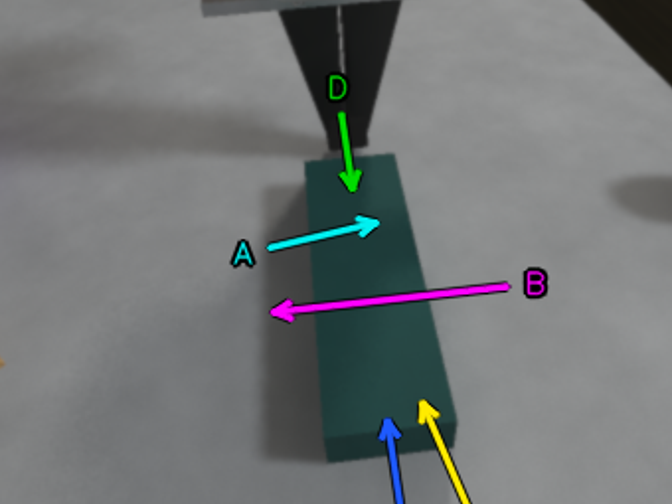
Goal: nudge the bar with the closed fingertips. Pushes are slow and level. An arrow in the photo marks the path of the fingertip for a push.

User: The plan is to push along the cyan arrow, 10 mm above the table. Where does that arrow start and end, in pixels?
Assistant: From [270, 247] to [375, 222]

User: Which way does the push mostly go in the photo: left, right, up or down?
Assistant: right

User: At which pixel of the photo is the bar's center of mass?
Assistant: [366, 281]

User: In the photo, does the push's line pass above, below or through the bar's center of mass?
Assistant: Above it

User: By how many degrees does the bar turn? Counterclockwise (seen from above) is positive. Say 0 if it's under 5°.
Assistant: -30
